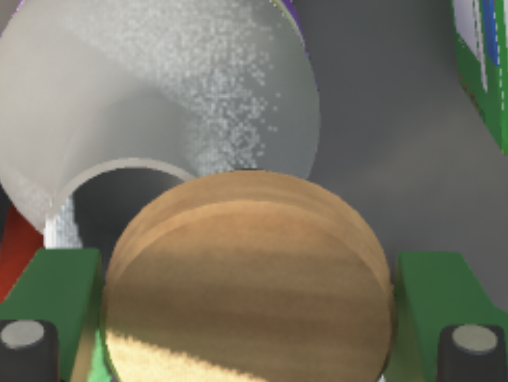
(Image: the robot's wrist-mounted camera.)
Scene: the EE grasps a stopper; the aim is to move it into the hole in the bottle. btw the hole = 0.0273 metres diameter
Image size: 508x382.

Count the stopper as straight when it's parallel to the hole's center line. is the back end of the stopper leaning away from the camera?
yes
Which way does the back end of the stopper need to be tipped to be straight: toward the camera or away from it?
The back end needs to be tipped toward the camera.
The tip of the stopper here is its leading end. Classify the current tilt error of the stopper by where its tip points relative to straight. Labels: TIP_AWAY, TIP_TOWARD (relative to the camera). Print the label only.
TIP_TOWARD
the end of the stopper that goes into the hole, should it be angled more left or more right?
left
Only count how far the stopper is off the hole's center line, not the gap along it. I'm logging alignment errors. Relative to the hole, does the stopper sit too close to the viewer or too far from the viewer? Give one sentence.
It sits too close to the viewer.
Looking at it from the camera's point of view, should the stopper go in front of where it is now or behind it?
behind
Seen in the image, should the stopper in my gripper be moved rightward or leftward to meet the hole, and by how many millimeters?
Leftward, 16.9 mm
